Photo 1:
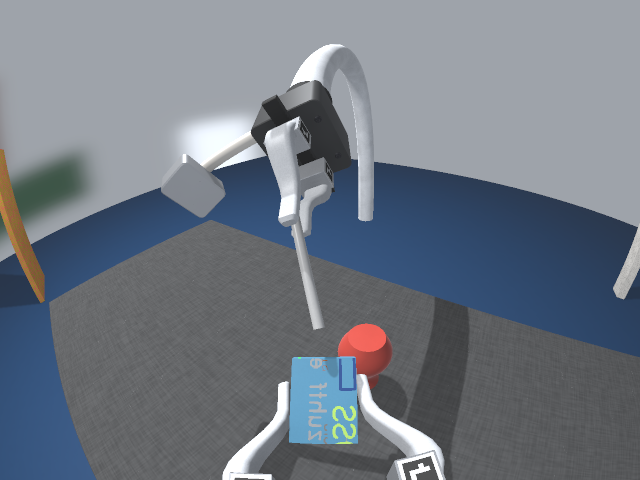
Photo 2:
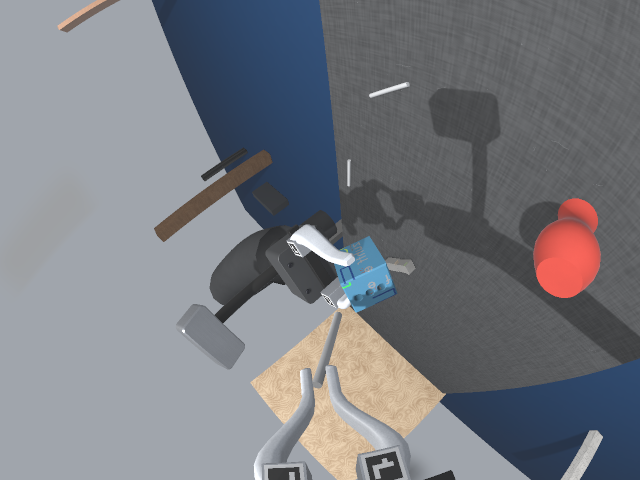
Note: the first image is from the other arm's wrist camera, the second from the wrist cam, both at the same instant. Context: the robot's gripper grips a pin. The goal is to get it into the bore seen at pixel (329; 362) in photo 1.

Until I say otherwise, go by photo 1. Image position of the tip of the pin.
(319, 328)
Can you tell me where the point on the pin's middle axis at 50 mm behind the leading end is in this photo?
(298, 234)
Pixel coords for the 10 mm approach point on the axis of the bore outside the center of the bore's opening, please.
(329, 345)
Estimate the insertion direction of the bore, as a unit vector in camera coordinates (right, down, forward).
[-0.01, 0.80, -0.60]
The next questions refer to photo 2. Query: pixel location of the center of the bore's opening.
(370, 292)
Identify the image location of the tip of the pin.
(338, 314)
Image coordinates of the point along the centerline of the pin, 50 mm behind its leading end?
(322, 368)
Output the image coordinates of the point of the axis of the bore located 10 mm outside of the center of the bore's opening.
(373, 301)
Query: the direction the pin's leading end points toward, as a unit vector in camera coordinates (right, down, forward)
[0.23, -0.36, 0.90]
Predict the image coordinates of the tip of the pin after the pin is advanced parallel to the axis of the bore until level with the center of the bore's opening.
(335, 304)
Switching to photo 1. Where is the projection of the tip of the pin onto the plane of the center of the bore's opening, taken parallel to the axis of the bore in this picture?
(318, 352)
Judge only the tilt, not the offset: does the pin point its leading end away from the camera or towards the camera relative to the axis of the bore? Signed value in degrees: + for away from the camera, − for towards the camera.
15.3
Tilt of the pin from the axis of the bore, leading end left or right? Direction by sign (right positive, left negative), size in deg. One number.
13.2
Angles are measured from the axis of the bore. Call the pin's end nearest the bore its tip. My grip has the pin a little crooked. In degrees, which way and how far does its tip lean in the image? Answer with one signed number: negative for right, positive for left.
-13.2°
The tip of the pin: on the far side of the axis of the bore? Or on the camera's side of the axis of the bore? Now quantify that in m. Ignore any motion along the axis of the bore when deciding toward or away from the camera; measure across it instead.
Camera's side, 0.0259 m
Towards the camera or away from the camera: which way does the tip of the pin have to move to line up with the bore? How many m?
Away, 0.0259 m
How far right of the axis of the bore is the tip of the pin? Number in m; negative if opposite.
-0.0053
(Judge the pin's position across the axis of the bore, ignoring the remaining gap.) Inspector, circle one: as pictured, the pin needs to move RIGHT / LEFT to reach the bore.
Right
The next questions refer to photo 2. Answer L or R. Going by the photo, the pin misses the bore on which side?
L
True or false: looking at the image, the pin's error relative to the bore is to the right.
False
